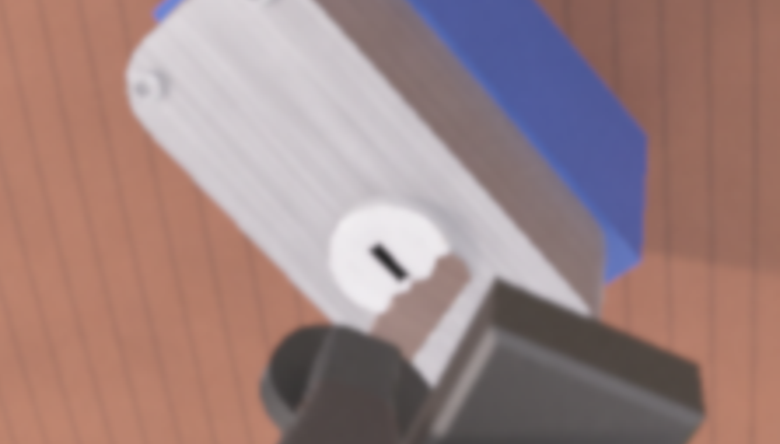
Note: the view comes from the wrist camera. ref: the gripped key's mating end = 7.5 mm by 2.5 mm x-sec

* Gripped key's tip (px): (453, 262)
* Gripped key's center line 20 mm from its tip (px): (403, 326)
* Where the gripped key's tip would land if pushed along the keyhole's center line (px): (472, 196)
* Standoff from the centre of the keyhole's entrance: 21 mm
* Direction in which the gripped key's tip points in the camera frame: [0.25, -0.50, 0.83]
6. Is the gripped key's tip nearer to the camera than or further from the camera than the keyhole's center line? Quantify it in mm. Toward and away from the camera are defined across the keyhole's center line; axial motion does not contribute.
Nearer, 16 mm
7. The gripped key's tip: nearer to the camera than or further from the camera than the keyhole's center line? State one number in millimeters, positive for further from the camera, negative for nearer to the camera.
-16
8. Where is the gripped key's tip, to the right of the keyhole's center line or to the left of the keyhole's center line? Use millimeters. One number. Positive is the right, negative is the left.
9
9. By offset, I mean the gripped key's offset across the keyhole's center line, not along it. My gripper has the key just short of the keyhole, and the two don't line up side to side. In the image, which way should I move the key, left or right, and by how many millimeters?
Left, 9 mm
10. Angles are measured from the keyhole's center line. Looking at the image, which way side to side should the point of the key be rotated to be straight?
Left
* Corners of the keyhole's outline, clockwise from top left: (365, 249), (379, 240), (412, 275), (398, 285)
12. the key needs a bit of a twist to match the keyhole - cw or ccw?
cw
